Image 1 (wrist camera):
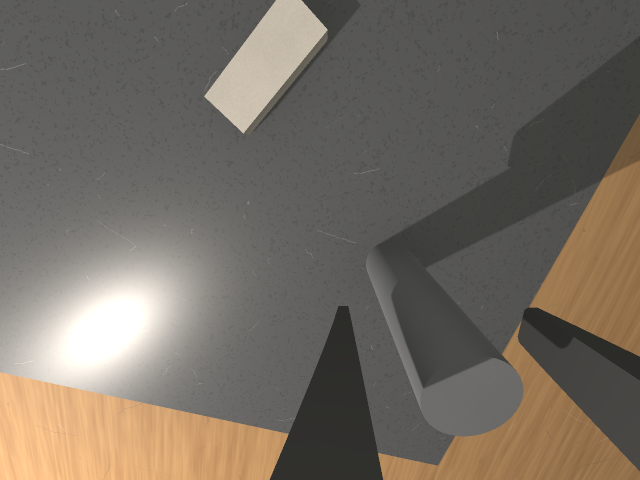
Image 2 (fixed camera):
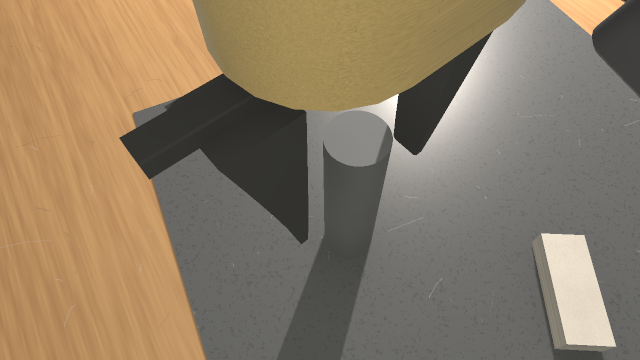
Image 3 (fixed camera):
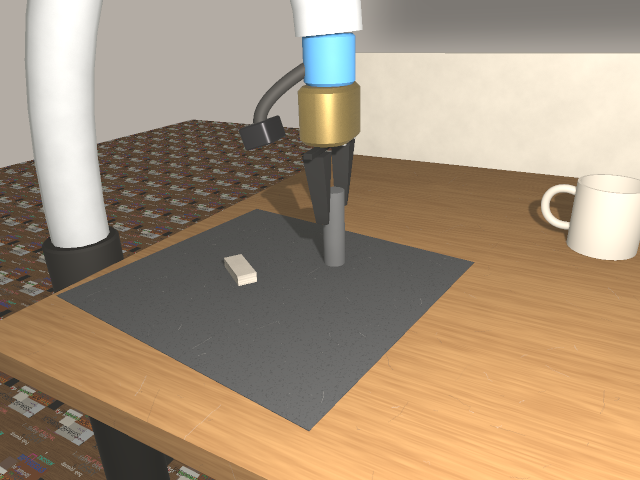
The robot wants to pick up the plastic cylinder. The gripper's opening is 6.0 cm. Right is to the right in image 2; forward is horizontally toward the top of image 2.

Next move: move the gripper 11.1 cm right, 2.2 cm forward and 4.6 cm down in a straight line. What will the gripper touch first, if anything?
The plastic cylinder
